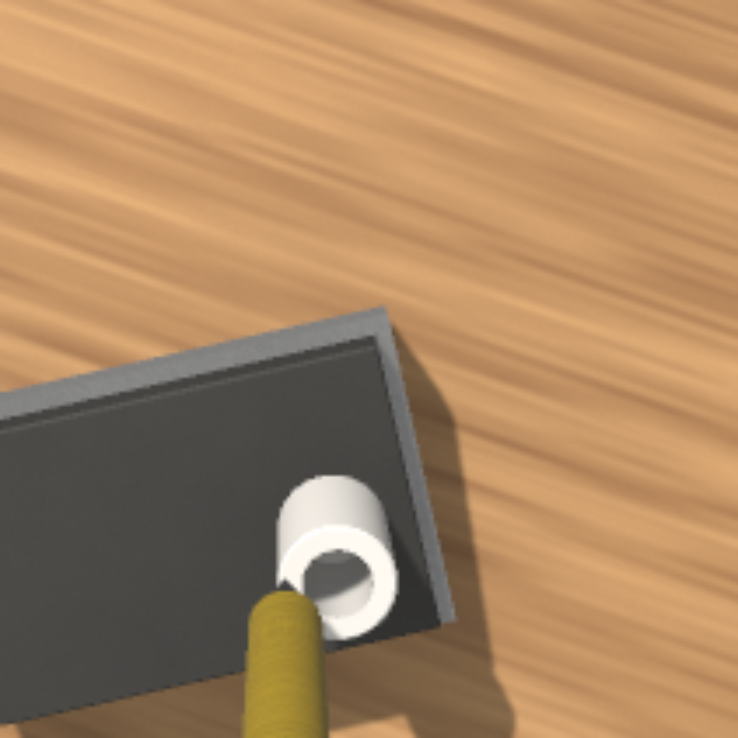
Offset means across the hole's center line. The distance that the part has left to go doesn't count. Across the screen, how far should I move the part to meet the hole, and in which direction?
7.8 mm to the right
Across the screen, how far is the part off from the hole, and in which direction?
7.8 mm to the left
